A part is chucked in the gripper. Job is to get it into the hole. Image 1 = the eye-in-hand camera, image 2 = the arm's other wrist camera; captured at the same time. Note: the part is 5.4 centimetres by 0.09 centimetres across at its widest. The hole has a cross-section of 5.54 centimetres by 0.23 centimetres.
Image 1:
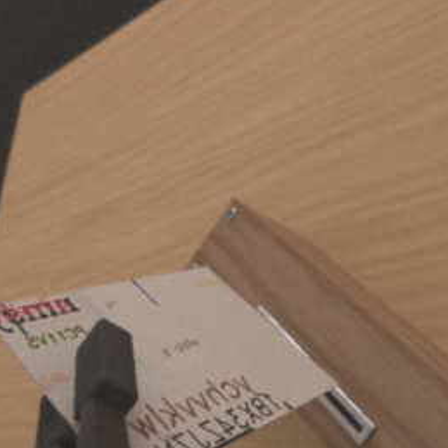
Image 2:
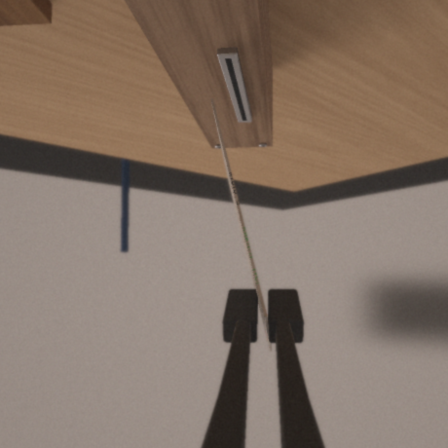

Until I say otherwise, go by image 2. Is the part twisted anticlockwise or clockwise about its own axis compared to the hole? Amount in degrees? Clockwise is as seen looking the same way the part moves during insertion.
3° clockwise

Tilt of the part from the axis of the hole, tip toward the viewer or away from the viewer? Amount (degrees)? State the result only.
23° away

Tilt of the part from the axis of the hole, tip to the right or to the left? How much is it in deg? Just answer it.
11° left

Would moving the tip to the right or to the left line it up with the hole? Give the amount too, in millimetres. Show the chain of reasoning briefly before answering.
Tip at (222, 146), hole at (237, 94)
Gap along the axis ≈ 20.4 mm
Pushed straight in, it lands at (222, 101)
Its miss has a component of 15.6 px to the left
Scale that way ≈ 2.31 px/mm
Offset = 15.6 / 2.31 = 6.8 mm
=> 6.8 mm right

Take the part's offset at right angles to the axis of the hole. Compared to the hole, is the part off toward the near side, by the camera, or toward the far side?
Toward the far side, 6.1 mm.

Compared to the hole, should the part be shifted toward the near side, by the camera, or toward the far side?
Toward the near side, 6.1 mm.

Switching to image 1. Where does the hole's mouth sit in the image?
(303, 367)

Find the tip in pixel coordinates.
(267, 322)

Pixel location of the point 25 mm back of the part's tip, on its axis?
(219, 337)

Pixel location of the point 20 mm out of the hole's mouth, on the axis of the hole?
(263, 352)

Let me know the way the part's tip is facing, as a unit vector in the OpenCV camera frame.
[0.64, -0.03, 0.77]

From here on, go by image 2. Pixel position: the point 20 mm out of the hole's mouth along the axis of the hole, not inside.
(237, 141)

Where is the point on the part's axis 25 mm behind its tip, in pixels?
(233, 193)

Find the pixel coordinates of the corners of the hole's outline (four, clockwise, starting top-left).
(224, 58), (231, 58), (247, 120), (242, 120)

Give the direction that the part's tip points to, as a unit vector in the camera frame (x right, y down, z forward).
[-0.21, -0.88, 0.42]

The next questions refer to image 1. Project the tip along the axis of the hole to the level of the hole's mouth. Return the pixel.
(308, 338)

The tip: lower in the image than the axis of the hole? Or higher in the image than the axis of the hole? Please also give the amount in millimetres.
8.9 mm higher

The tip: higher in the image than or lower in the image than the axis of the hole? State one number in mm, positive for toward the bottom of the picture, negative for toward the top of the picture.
-8.9

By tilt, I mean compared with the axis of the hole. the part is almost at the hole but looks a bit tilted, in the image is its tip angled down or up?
its tip is angled up.

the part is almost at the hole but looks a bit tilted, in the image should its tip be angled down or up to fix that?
its tip should be angled down.

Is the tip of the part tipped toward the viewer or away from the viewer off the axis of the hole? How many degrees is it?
15° away
